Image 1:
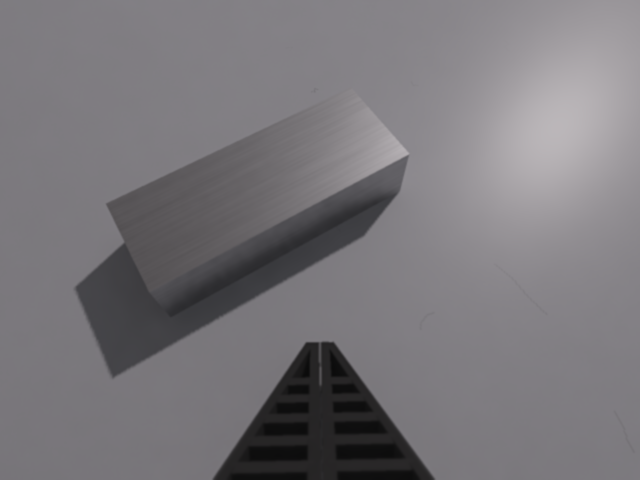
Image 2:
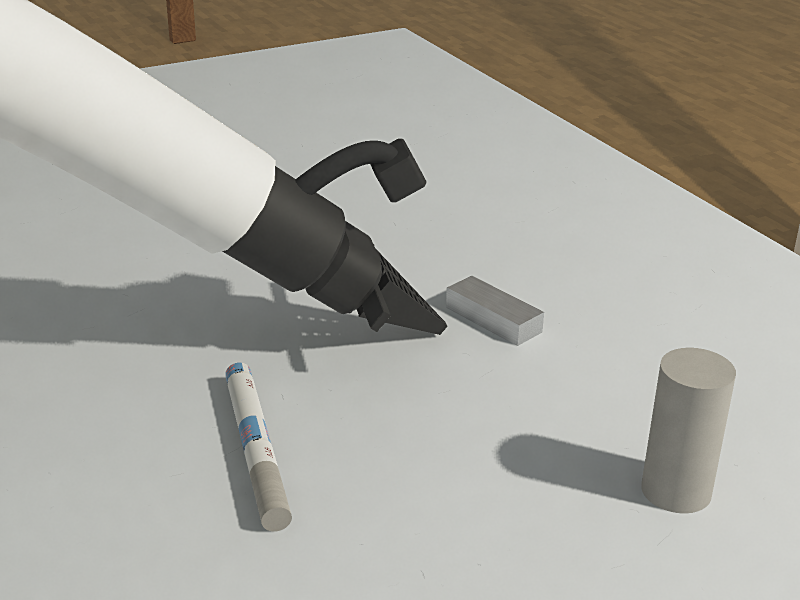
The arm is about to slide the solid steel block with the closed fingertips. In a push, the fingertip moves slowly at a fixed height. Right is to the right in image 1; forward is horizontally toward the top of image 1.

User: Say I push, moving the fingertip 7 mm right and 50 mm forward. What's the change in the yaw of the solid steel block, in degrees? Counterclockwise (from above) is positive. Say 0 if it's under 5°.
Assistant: 20
